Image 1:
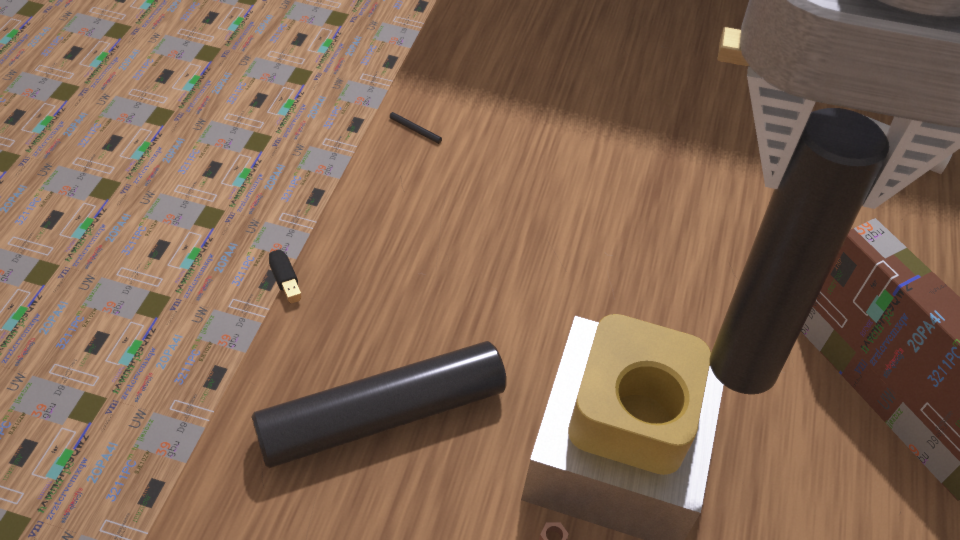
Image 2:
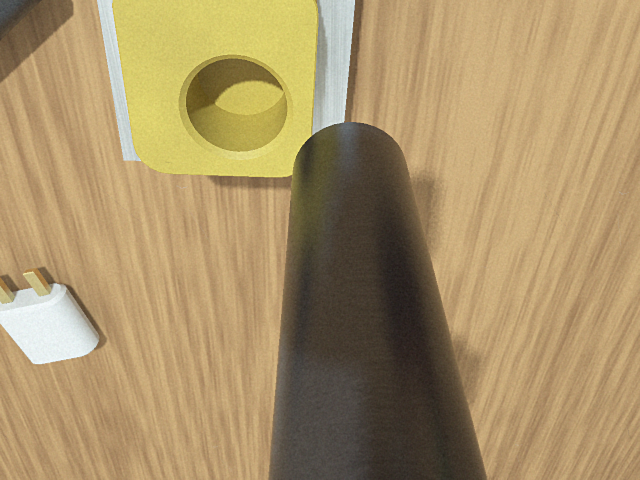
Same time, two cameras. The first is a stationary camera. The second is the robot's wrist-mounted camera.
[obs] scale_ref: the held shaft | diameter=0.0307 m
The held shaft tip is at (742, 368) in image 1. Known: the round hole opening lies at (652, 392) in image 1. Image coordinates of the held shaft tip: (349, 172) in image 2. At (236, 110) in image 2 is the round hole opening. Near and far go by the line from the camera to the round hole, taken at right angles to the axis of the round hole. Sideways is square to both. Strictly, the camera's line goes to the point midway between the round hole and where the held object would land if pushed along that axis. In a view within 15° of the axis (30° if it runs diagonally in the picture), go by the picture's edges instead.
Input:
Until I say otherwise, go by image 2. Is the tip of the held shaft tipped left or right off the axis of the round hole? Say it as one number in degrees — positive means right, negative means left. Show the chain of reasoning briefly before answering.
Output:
Tip at (349, 172)
50 mm back along its center line: (359, 290)
If it were straight, that would be at (366, 300)
The difference has a component of 8.0 px left
At about 4.88 px/mm, that's 8.0 / 4.88 = 1.6 mm
Its back end leans asin(1.6 / 50) = 2° that way, so its tip points right
Final answer: 2
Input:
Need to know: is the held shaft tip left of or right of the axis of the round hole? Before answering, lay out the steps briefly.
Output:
Tip at (349, 172), round hole at (236, 110)
Gap along the axis ≈ 37.4 mm
Pushed straight in, it lands at (341, 110)
Its miss has a component of 104.9 px right
Scale that way ≈ 3.14 px/mm
Offset = 104.9 / 3.14 = 33.4 mm
Final answer: Right
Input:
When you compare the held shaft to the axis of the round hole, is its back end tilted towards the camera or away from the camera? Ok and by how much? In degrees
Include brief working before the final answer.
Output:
Tip at (349, 172)
50 mm back along its center line: (359, 290)
If it were straight, that would be at (366, 300)
The difference has a component of 10.5 px towards the camera
At about 3.62 px/mm, that's 10.5 / 3.62 = 2.9 mm
Its back end leans asin(2.9 / 50) = 3° that way, so its tip points away from the camera
Final answer: Towards, 3°
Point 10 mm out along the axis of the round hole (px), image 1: (656, 381)
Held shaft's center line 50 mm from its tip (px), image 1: (774, 296)
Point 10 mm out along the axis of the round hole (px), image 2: (233, 124)
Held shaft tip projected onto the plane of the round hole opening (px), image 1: (720, 410)
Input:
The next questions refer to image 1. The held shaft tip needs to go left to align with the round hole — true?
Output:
Yes
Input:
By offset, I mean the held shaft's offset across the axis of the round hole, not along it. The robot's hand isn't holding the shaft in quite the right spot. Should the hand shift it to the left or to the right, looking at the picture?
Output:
It should shift it to the left.
